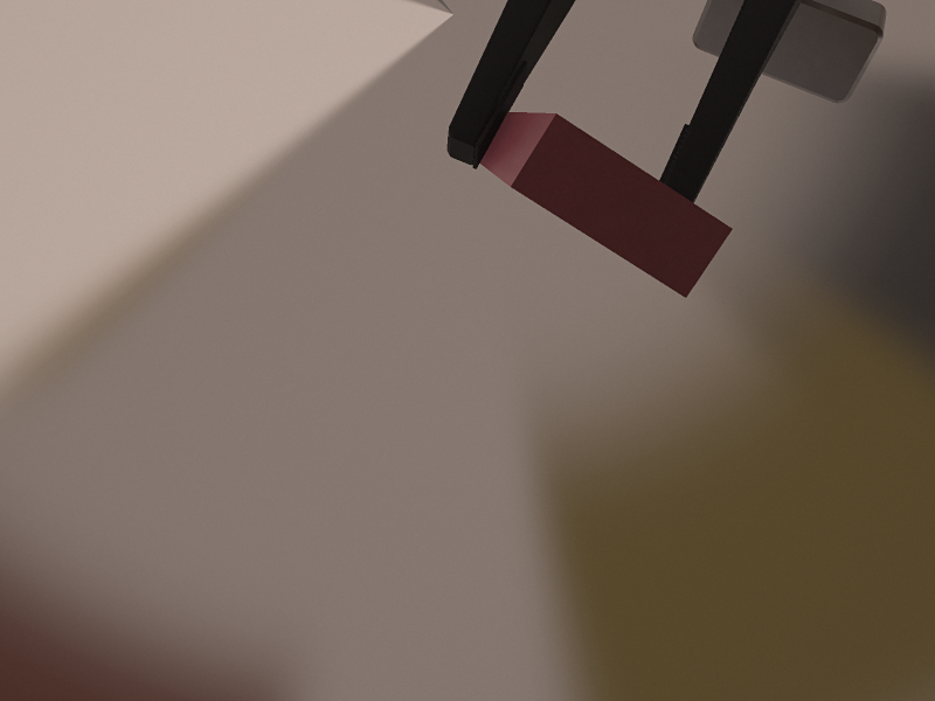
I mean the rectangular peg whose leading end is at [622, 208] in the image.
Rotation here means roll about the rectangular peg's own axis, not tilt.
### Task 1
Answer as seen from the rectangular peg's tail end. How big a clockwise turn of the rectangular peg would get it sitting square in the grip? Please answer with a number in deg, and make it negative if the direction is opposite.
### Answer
+10.4
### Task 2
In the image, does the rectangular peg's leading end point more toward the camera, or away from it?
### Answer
Toward
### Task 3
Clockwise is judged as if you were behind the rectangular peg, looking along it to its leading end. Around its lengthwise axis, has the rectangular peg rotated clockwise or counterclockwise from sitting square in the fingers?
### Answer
Counterclockwise
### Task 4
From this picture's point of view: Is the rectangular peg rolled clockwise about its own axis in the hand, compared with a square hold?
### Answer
Yes
